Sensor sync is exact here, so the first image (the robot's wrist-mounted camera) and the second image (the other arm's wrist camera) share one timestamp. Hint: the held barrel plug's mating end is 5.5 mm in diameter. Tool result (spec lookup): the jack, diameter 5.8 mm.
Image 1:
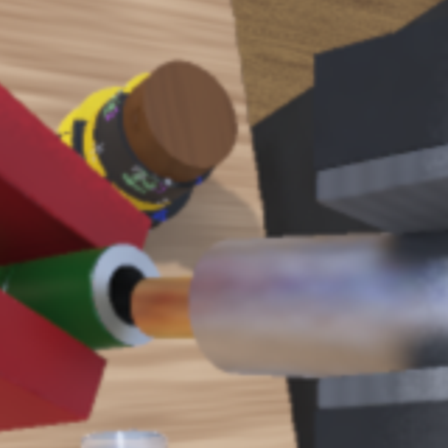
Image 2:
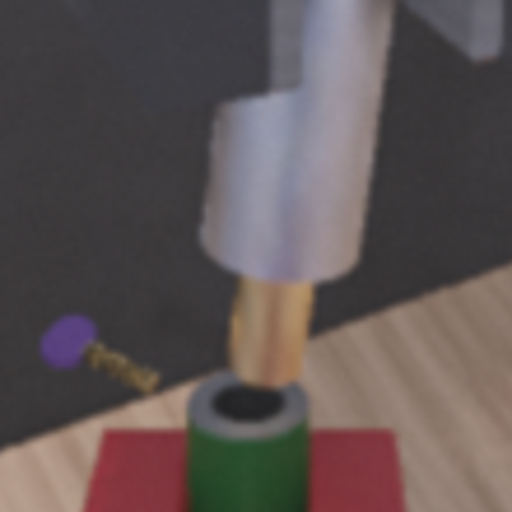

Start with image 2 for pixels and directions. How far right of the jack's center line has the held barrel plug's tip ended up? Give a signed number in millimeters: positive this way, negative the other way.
+1.2

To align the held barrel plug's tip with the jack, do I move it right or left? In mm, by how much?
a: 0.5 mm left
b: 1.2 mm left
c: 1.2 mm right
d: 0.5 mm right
b

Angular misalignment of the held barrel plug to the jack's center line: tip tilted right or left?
left

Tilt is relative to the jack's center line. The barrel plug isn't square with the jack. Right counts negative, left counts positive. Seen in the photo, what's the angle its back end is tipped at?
-6°

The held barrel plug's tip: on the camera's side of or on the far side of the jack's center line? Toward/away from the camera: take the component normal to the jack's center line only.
far side
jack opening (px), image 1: (130,295)
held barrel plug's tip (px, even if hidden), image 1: (147,307)
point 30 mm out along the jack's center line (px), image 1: (399,254)
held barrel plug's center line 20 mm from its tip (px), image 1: (315,307)
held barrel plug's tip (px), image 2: (263,375)
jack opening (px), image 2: (248,403)
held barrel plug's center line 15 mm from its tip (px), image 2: (286,195)
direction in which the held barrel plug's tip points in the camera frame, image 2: [-0.13, 0.94, 0.32]
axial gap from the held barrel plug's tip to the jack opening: 2.0 mm
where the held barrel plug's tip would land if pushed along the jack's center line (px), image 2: (263,398)
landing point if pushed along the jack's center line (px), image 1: (132,309)

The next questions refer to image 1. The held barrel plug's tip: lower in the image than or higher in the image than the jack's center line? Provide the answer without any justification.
lower

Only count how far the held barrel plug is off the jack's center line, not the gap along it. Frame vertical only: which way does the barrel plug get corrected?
Toward the top
